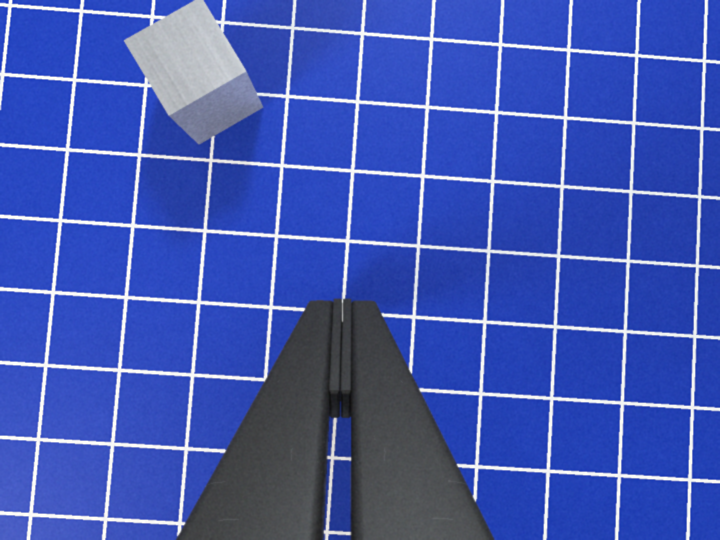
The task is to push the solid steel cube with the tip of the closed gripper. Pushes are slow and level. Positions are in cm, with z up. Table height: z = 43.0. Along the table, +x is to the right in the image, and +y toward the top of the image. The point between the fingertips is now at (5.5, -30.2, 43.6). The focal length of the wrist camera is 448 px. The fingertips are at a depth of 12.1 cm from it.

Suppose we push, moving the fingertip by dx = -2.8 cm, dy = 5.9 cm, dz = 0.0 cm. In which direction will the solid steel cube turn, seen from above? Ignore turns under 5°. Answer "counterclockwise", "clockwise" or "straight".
counterclockwise

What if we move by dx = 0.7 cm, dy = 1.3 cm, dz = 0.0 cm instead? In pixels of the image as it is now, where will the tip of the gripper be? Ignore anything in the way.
(367, 263)

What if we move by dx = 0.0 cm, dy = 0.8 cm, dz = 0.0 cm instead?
(342, 280)

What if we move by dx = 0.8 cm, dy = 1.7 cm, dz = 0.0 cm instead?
(370, 249)

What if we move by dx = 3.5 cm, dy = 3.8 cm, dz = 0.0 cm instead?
(468, 173)

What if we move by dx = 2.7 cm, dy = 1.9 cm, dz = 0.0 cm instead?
(439, 240)
